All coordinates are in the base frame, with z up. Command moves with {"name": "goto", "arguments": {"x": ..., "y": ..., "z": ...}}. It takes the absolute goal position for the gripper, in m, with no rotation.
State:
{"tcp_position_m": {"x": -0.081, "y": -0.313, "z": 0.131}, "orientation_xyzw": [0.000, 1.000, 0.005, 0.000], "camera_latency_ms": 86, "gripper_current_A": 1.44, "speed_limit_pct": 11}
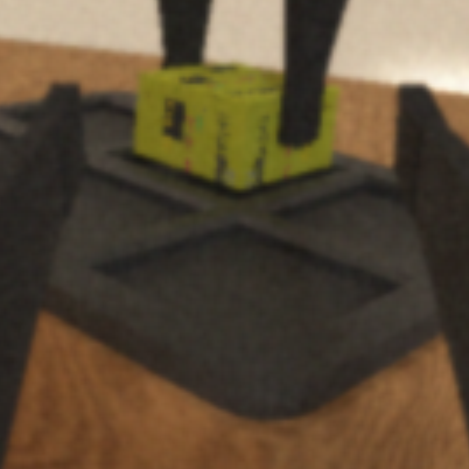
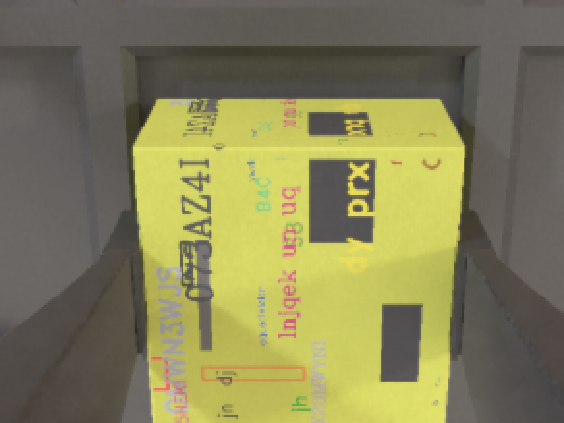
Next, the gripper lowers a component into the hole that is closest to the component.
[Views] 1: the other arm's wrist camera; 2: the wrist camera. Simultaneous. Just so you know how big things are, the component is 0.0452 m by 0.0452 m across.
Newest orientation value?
[0.000, 1.000, 0.005, 0.000]
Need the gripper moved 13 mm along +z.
{"name": "goto", "arguments": {"x": -0.081, "y": -0.313, "z": 0.144}}
